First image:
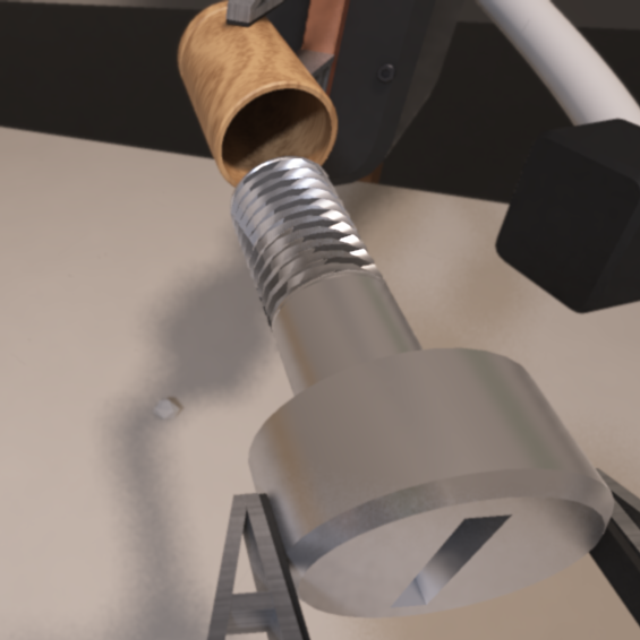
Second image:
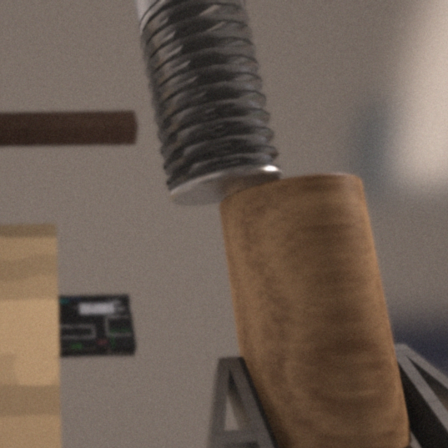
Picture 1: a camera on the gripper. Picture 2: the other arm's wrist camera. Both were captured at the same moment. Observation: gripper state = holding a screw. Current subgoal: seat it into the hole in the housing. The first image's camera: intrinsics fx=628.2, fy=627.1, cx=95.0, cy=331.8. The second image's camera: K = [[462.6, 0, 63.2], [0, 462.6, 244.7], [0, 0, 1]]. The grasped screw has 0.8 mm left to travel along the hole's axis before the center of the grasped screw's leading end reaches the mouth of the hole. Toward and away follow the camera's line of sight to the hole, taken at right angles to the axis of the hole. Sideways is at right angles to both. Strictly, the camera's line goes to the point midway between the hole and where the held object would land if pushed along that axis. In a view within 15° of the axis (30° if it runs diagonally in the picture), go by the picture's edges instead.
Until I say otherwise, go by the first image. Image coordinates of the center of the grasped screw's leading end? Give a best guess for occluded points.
(277, 196)
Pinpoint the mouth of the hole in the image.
(276, 142)
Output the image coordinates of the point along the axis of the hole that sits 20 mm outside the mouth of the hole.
(307, 199)
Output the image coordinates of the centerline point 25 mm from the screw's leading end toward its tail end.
(315, 280)
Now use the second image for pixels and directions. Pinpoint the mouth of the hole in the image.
(285, 193)
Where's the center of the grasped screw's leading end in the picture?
(224, 191)
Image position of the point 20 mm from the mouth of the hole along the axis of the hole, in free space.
(268, 91)
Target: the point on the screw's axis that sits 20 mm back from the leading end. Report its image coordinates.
(203, 87)
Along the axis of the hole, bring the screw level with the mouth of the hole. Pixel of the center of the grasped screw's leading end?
(225, 196)
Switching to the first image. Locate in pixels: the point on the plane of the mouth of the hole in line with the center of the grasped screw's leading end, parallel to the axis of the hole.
(276, 194)
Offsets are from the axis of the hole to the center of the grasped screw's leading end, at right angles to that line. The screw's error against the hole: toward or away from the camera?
Away
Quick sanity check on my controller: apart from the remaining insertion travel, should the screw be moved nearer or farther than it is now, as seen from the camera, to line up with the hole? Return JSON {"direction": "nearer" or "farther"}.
{"direction": "nearer"}
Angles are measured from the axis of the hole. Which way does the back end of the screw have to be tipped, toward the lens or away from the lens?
Toward the lens
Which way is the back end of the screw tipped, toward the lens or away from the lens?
Away from the lens
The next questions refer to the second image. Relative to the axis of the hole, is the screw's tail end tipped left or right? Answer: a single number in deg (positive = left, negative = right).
3
